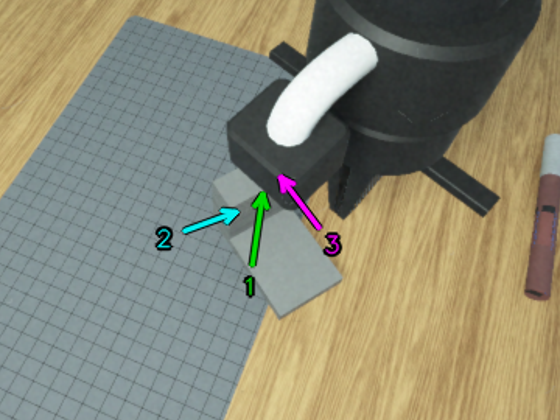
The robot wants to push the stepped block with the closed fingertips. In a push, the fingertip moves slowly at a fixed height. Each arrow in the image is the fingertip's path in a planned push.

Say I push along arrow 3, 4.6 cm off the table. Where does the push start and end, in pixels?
From (318, 227) to (281, 177)

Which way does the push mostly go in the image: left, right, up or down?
up

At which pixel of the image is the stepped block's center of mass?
(263, 217)

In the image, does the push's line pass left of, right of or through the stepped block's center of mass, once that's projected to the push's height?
Right of it

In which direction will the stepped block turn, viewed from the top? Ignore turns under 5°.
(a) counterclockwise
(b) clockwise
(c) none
a
